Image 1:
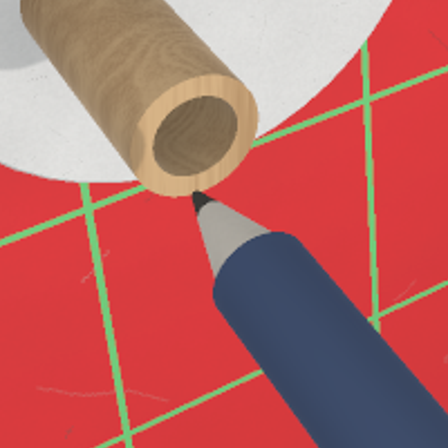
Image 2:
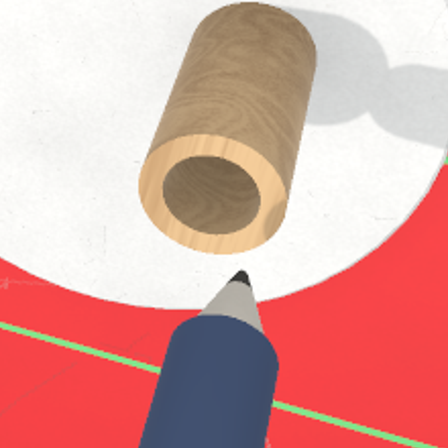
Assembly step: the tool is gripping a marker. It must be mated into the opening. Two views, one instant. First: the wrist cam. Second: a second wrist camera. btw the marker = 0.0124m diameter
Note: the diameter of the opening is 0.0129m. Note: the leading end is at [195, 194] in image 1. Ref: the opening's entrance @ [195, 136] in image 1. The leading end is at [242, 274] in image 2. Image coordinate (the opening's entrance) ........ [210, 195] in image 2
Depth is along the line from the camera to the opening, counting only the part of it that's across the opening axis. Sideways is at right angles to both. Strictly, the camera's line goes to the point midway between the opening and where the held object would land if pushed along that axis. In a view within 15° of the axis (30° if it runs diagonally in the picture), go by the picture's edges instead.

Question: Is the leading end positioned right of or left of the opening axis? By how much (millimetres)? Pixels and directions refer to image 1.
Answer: left, 5 mm

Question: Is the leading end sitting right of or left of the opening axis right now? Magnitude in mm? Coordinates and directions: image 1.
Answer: left, 5 mm

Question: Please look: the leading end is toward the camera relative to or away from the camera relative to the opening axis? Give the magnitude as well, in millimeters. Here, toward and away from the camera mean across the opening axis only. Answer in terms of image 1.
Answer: toward, 4 mm

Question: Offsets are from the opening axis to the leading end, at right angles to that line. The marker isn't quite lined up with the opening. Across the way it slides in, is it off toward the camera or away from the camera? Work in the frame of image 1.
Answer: toward

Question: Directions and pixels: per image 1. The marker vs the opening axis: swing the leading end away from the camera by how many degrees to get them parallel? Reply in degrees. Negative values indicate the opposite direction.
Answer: 0
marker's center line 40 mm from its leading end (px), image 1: [356, 398]
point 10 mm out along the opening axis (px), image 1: [227, 174]
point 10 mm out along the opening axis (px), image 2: [199, 233]
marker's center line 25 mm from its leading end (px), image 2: [213, 394]
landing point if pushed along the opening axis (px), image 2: [255, 218]
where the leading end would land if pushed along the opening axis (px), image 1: [152, 140]

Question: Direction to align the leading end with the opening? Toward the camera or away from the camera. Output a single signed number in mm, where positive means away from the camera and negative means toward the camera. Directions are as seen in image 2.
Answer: -2

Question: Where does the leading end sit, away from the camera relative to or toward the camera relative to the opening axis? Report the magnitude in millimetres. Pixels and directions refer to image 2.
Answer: away, 2 mm
